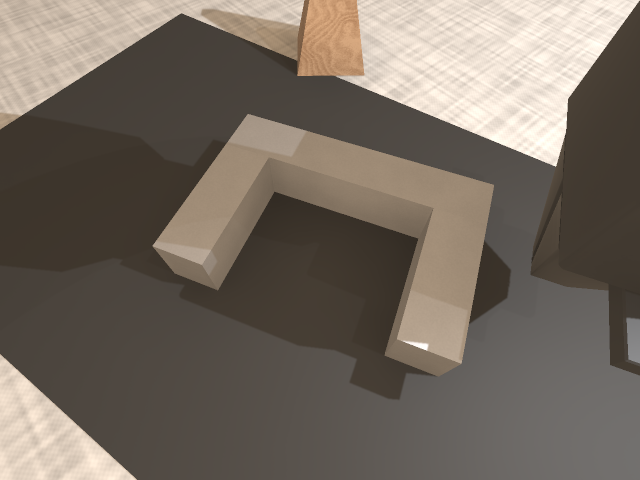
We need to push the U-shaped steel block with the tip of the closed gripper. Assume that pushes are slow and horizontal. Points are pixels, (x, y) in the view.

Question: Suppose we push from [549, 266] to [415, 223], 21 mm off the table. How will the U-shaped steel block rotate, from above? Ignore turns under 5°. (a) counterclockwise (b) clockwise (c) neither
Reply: c
